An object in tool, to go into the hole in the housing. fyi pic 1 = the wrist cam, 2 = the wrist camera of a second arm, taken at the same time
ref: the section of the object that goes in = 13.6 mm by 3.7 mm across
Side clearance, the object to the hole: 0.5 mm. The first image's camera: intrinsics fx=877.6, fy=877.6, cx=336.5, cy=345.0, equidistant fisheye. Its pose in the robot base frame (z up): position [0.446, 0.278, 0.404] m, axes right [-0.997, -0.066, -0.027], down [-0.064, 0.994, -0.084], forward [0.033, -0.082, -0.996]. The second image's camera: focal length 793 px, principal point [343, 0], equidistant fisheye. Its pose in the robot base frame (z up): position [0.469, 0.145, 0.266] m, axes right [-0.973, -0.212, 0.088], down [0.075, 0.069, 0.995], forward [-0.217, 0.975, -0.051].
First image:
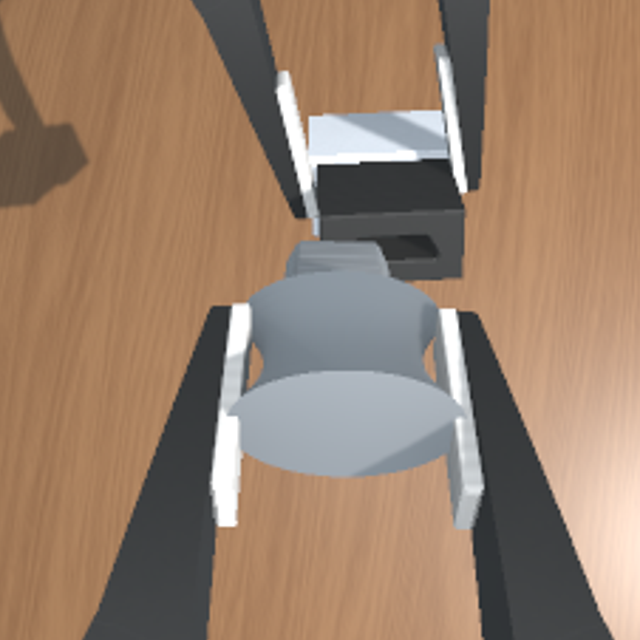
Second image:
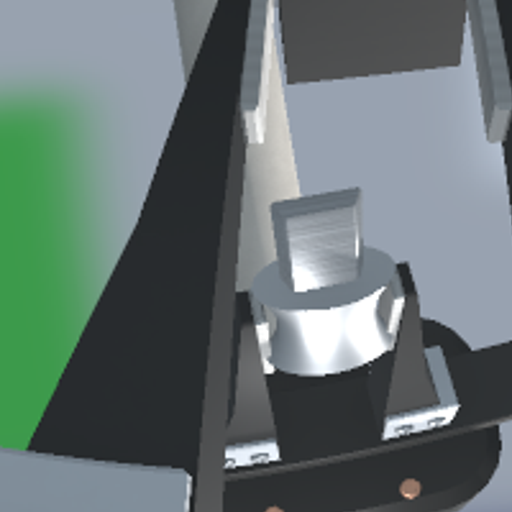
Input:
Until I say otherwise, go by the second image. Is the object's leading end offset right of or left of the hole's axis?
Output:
Left
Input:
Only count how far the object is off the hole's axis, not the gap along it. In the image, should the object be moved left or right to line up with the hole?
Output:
Right
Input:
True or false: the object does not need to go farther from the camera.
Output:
False
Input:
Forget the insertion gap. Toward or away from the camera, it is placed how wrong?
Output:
Too much toward the camera
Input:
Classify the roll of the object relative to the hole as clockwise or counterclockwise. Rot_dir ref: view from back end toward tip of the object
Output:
Clockwise
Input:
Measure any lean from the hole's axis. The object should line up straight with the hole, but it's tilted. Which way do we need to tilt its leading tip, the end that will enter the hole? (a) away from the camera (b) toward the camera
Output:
b
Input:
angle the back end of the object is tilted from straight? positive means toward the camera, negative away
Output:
+6°
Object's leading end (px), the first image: [337, 253]
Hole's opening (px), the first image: [392, 249]
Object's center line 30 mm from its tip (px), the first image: [344, 378]
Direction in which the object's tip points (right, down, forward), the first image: [-0.03, -0.52, 0.85]
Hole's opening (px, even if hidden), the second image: [366, 44]
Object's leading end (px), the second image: [317, 203]
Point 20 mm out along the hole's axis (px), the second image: [365, 138]
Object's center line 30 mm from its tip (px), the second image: [327, 318]
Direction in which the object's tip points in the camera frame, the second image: [-0.03, -0.83, -0.55]
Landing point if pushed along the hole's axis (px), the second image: [312, 114]
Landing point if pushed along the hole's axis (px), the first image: [333, 187]
